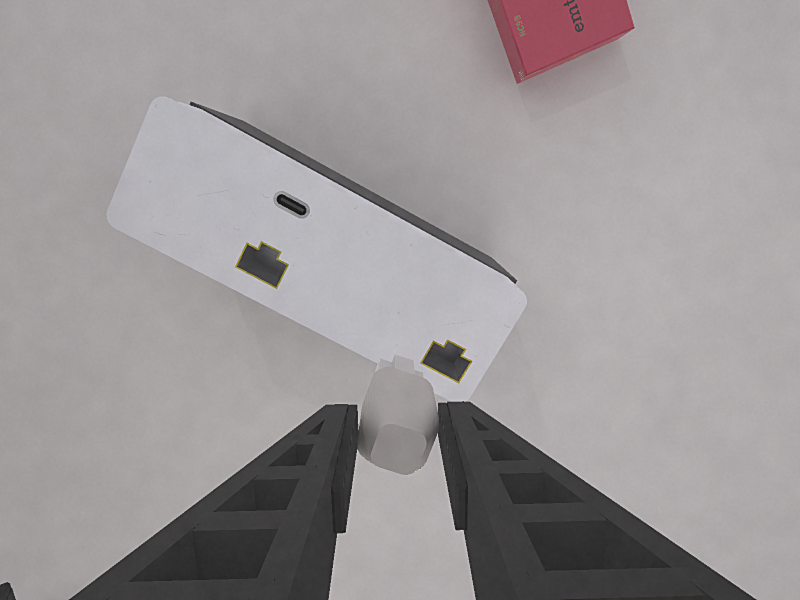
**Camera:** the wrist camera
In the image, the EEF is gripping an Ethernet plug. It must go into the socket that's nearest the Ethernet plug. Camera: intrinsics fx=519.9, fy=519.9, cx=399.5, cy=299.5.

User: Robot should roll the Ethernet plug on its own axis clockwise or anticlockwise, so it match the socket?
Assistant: clockwise
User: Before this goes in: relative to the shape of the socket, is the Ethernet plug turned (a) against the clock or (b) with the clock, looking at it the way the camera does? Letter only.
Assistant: a
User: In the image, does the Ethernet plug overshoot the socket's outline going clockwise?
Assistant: No.
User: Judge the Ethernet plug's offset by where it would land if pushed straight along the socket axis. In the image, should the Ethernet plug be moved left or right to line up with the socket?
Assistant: Right
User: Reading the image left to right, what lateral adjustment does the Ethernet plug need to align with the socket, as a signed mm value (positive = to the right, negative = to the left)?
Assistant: +13.5 mm
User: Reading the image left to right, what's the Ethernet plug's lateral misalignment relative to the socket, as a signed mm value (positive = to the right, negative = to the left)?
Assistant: -13.5 mm
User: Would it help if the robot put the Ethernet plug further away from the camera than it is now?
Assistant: Yes
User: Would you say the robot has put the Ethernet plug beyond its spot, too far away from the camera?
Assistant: No
